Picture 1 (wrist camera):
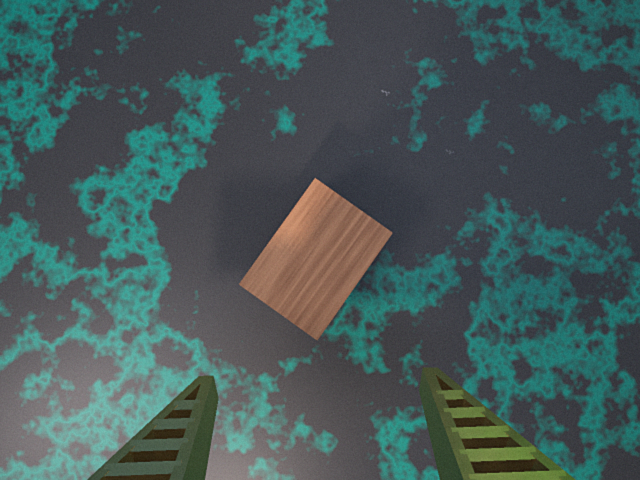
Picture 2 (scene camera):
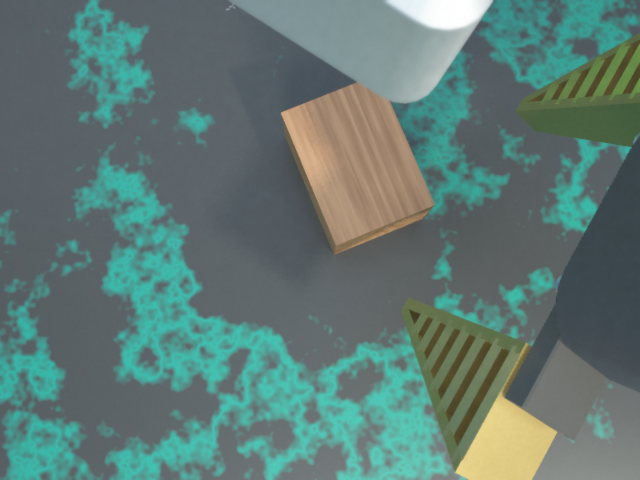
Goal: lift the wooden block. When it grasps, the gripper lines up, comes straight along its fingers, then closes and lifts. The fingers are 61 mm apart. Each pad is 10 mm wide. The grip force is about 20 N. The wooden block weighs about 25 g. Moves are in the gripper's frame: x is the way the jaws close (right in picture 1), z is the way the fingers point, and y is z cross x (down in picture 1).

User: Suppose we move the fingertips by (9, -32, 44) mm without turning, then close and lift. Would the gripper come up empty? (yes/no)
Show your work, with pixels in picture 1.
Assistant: Open fingertips: (252, 219) and (428, 214)
Their height above the table: 27 mm
Way in: clear.
The fingers overlap it by 5 mm from their tips.
They meet a corner or a slope.
That's too steep for friction to hold.
Answer: yes

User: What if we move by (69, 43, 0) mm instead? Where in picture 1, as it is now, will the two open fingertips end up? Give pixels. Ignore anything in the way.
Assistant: (428, 460) and (598, 453)

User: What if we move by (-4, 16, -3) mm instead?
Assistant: (210, 427) and (405, 420)
